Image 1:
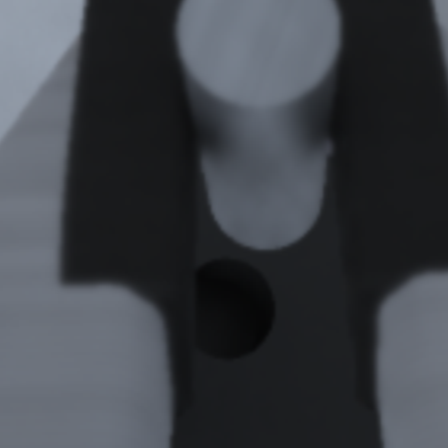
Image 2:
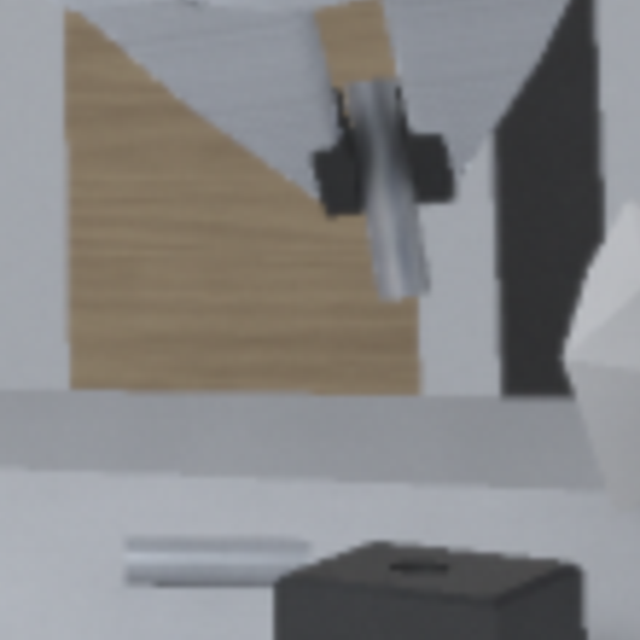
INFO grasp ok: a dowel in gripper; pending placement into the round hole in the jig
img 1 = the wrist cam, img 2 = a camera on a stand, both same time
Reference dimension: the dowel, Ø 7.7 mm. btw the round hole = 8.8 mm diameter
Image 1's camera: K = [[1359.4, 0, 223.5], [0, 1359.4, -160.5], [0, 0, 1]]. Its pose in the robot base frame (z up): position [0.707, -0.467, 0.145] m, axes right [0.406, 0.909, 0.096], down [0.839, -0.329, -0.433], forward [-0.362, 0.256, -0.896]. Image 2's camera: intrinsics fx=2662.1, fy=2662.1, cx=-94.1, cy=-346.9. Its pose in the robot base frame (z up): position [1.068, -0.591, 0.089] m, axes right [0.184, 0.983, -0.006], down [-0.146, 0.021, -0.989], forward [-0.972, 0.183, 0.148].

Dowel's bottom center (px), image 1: (265, 191)
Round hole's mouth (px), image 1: (227, 308)
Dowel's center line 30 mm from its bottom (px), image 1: (258, 35)
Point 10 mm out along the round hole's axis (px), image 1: (238, 293)
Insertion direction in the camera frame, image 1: [-0.10, 0.43, 0.90]
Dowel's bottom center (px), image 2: (405, 296)
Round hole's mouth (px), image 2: (420, 567)
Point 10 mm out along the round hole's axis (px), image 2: (417, 494)
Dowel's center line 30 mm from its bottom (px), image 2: (371, 88)
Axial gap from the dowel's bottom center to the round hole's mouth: 37.0 mm
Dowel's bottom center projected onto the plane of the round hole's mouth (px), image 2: (413, 563)
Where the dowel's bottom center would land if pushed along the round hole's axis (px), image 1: (215, 272)
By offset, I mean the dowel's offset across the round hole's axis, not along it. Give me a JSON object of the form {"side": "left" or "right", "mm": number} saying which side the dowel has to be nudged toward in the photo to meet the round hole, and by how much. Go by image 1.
{"side": "right", "mm": 1.0}
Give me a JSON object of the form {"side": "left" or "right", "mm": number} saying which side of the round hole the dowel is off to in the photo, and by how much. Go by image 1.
{"side": "left", "mm": 1.0}
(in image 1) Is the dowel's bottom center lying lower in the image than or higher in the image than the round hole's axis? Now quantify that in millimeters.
Higher, 3.1 mm
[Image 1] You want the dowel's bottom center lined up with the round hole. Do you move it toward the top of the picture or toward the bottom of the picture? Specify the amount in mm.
Down, 3.1 mm
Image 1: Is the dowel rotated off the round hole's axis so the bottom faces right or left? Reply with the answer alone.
Right
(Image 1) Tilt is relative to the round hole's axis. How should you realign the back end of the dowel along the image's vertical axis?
Tilt it down
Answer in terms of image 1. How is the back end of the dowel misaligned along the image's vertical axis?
Tilted up
